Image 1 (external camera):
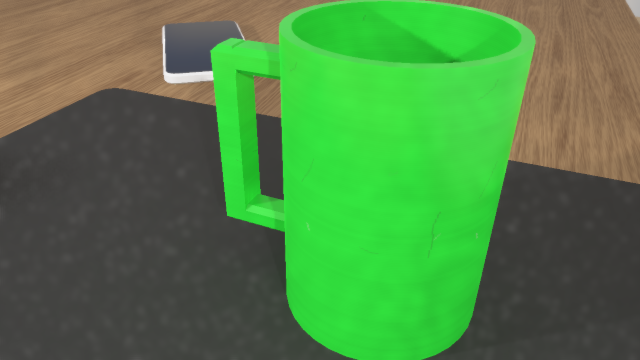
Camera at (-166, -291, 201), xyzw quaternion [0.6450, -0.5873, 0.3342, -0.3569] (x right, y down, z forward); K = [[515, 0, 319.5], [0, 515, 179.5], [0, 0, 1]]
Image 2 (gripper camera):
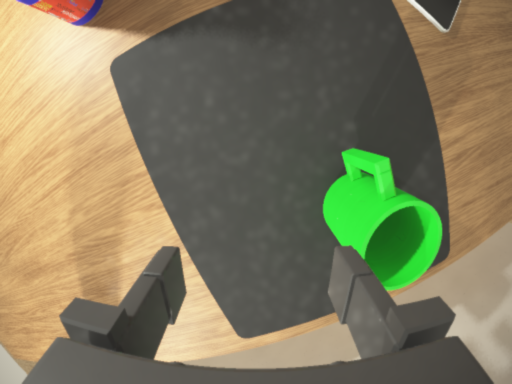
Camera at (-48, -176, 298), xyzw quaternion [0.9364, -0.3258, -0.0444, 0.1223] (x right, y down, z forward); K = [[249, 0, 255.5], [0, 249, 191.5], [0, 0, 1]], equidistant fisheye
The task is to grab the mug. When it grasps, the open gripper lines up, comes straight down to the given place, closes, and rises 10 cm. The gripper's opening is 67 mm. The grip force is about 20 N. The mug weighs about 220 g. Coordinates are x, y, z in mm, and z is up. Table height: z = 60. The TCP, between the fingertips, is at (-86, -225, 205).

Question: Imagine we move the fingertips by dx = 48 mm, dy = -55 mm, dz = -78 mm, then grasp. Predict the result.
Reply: It's held firmly, and lifts cleanly.
